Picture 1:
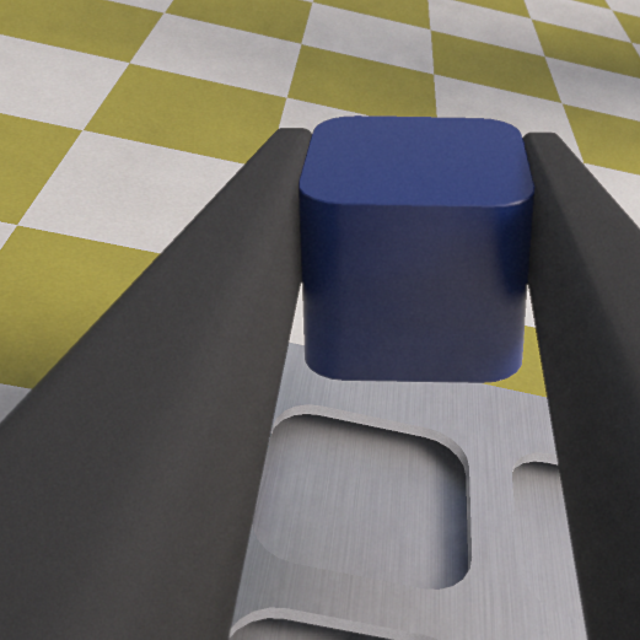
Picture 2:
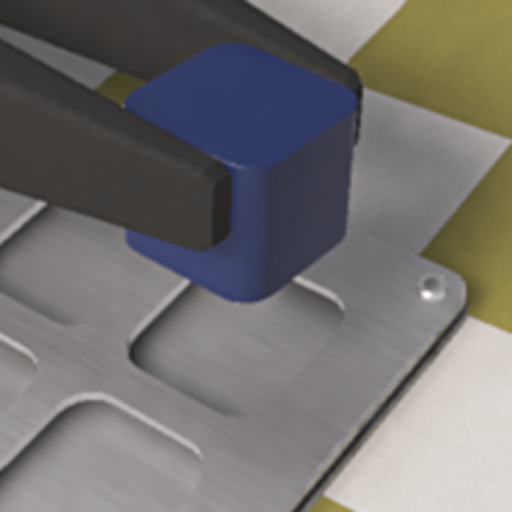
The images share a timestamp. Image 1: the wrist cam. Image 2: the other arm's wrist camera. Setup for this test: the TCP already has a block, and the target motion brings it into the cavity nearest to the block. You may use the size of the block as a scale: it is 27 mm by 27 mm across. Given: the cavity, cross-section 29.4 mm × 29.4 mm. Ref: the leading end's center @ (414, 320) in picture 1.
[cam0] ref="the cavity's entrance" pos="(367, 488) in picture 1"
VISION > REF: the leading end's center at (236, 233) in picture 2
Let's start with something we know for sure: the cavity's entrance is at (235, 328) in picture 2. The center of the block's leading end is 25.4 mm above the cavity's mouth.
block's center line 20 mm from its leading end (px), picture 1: (416, 182)
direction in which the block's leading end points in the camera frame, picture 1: [-0.02, 0.92, 0.40]
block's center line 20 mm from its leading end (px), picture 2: (241, 122)
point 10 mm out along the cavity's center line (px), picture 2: (226, 287)
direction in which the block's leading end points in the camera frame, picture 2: [-0.08, 0.85, 0.52]
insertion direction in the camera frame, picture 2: [0.09, 0.76, 0.64]
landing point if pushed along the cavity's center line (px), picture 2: (259, 342)
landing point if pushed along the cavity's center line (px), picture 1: (371, 461)
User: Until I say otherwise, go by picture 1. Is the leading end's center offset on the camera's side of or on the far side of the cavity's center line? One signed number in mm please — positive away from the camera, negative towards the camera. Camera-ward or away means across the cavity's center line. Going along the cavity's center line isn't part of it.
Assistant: +5
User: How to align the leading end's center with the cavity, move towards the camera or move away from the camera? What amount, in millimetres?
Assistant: towards, 5 mm
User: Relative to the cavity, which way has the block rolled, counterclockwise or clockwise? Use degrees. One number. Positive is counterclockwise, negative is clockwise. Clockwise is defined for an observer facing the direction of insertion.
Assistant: +1
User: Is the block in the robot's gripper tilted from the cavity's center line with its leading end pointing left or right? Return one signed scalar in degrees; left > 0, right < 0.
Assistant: -13
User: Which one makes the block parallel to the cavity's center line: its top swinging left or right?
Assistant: right
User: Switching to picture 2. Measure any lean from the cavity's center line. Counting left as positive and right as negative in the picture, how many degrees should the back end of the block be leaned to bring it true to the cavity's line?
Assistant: 12°
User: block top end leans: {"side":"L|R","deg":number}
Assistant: {"side":"R","deg":12}
